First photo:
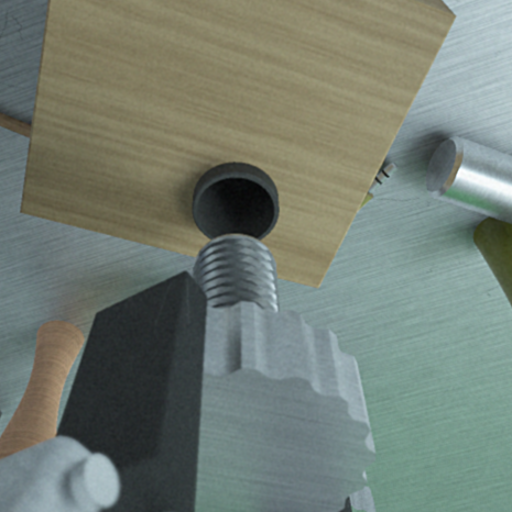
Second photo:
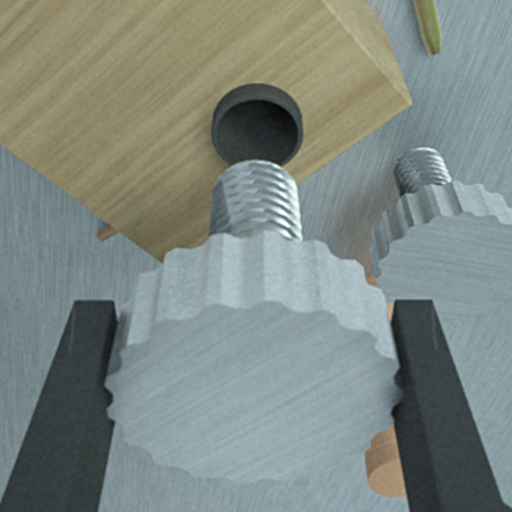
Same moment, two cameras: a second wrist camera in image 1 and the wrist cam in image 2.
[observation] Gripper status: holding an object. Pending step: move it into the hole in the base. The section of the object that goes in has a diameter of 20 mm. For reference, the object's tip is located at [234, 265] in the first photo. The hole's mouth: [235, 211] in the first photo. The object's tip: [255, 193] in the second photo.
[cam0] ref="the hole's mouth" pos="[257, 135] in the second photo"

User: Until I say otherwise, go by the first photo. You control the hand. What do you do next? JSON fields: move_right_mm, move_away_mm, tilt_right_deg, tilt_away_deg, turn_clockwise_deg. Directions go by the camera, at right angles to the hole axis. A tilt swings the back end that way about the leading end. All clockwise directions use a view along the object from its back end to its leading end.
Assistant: {"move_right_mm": 0.2, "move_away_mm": 0.4, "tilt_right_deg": 0, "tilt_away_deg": 0, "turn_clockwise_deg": 0}
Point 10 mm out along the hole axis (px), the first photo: [235, 232]
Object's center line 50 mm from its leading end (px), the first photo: [234, 433]
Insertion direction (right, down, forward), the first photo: [-0.04, -0.62, 0.78]
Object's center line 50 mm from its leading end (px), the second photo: [255, 369]
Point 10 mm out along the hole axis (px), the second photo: [257, 157]
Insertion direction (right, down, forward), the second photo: [-0.04, -0.62, 0.78]
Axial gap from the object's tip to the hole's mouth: 25 mm
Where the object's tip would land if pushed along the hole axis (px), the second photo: [255, 135]
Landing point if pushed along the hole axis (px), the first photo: [235, 210]
